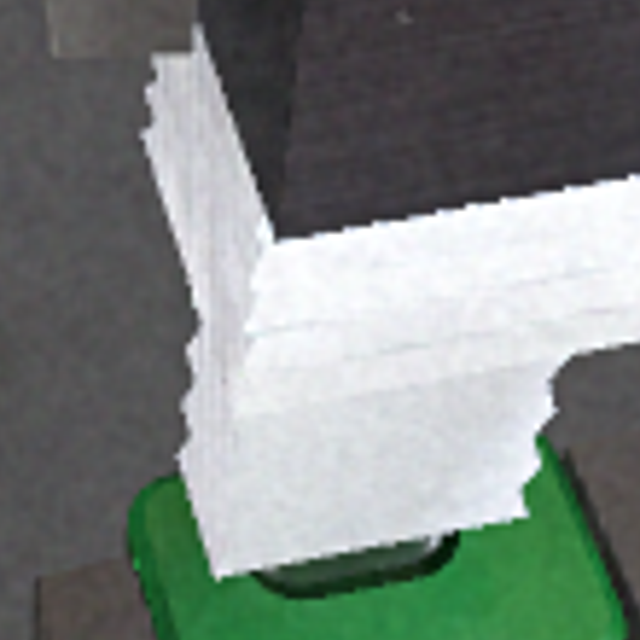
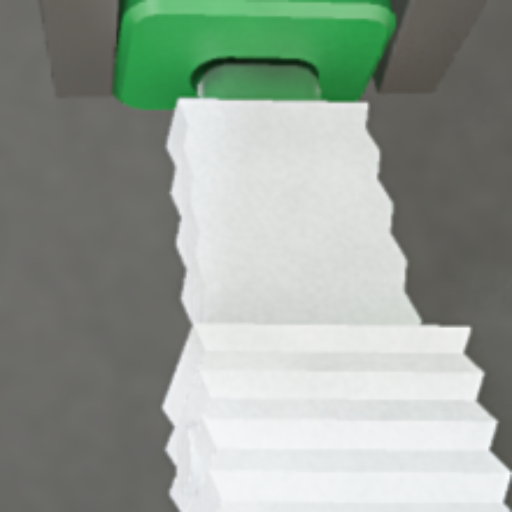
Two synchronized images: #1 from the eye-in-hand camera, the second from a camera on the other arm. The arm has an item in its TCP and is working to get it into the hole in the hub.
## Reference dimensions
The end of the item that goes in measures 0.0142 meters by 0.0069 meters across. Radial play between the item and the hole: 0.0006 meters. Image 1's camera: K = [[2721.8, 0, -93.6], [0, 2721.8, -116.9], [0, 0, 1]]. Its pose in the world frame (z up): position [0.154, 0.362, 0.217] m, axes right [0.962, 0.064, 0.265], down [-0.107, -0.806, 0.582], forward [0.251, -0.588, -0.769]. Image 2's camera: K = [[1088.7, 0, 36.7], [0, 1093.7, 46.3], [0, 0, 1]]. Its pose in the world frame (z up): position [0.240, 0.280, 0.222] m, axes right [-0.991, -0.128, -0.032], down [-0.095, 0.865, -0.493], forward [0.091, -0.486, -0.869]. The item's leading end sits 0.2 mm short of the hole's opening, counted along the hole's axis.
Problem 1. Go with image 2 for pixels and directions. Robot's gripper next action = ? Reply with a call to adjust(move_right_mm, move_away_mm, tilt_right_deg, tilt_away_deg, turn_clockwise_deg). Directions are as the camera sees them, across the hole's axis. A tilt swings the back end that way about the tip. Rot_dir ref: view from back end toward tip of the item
adjust(-0.3, -0.5, 0, 0, 0)
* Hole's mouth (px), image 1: [349, 537]
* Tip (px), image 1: [342, 532]
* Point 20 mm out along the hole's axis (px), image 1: [378, 378]
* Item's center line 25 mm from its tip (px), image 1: [377, 331]
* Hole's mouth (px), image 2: [254, 78]
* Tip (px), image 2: [257, 81]
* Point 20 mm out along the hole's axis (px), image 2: [277, 227]
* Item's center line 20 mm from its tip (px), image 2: [282, 229]
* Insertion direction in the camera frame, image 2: [0.00, -0.78, 0.62]
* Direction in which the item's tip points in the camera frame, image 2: [-0.01, -0.78, 0.63]
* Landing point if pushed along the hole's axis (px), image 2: [257, 80]
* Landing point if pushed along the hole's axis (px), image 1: [341, 533]
